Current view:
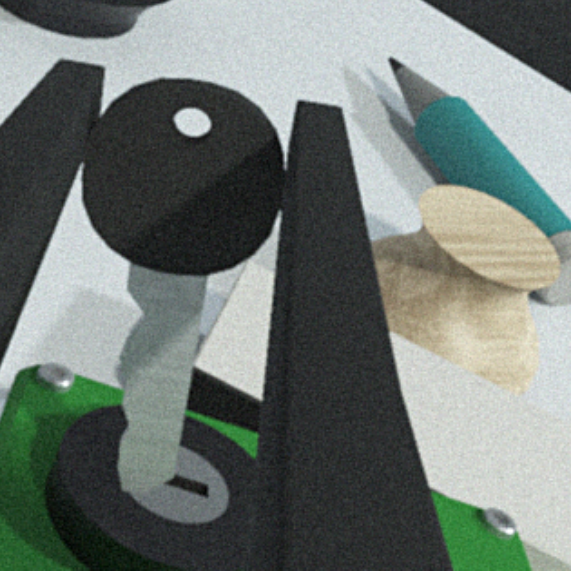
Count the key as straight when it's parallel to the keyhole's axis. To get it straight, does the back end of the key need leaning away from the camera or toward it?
Away from the camera

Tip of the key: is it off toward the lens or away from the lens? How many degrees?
Away from the lens, 2°

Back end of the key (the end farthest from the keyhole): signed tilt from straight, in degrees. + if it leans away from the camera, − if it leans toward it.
-2°

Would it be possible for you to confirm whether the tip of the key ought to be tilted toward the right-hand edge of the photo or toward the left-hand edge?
It ought to be tilted toward the left-hand edge.

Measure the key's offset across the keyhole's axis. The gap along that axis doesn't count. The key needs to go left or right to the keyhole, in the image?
Right

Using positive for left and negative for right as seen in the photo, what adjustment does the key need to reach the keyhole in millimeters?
-4 mm

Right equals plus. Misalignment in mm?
-4 mm

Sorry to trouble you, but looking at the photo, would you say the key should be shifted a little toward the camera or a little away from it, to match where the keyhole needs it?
away
